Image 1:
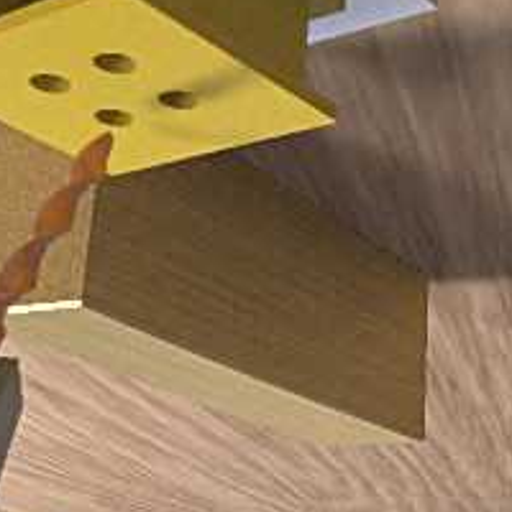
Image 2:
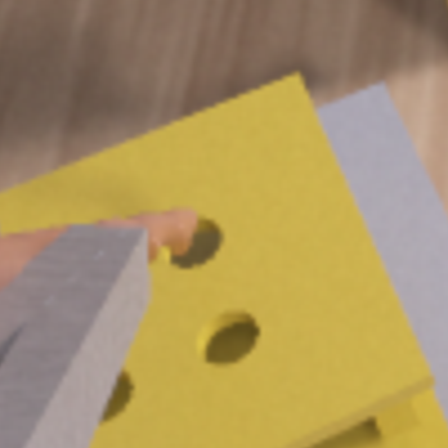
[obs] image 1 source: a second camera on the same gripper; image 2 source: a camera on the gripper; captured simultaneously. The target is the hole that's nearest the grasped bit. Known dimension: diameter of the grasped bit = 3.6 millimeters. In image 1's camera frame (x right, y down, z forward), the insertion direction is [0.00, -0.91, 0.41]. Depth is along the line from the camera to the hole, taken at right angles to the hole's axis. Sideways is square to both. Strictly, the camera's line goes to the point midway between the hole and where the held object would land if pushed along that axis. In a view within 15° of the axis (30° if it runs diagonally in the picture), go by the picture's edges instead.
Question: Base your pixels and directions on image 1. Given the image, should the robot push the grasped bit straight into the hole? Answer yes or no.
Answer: No. Swing the grasped bit's rear end 17 degrees right and 30 degrees away from the camera, pivoting on its leading end. Move the grasped bit 0.6 mm right and 0.8 mm away from the camera. Then guide it straight in.
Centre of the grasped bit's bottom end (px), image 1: [105, 144]
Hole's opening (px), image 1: [114, 118]
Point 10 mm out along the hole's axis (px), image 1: [103, 206]
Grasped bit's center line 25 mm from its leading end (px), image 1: [7, 295]
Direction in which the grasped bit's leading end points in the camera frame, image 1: [0.09, -0.53, 0.84]
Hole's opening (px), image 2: [193, 242]
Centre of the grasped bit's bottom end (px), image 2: [182, 231]
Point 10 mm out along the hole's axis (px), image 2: [157, 174]
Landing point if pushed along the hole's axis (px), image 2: [193, 253]
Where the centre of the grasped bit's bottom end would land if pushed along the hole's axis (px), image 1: [109, 114]
